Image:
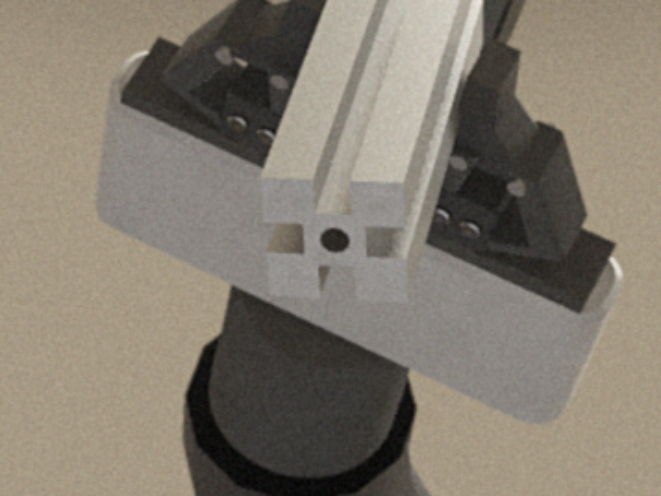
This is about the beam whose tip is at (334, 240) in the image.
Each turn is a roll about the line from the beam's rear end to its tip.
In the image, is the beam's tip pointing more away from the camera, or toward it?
toward
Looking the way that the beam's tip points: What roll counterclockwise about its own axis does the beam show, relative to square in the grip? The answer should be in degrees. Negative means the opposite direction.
-20
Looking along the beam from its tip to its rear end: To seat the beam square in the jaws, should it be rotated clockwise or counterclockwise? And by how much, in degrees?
20 degrees clockwise
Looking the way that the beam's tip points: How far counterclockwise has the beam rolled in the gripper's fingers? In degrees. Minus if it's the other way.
-20
